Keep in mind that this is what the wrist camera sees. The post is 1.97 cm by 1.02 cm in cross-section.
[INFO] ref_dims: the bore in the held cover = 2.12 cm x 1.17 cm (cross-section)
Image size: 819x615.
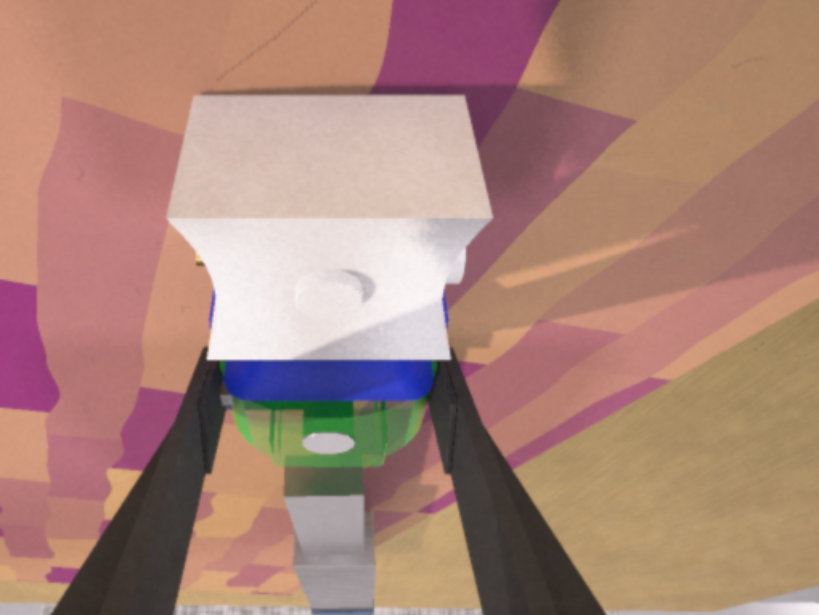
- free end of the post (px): (323, 475)
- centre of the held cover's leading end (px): (328, 434)
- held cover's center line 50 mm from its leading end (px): (328, 309)
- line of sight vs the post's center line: 18°
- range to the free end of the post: 16.8 cm
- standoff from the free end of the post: 2.16 cm
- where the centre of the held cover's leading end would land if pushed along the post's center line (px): (332, 465)
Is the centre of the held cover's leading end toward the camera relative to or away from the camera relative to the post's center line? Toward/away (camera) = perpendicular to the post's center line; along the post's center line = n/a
away
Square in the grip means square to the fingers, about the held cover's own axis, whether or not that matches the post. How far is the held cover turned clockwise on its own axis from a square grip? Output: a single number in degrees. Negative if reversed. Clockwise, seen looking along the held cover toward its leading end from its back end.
0
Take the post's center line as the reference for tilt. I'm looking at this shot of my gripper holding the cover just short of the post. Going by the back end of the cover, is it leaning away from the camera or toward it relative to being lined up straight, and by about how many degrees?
Away from the camera, 2°
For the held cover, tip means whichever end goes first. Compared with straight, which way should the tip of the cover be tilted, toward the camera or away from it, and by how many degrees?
Away from the camera, 2°
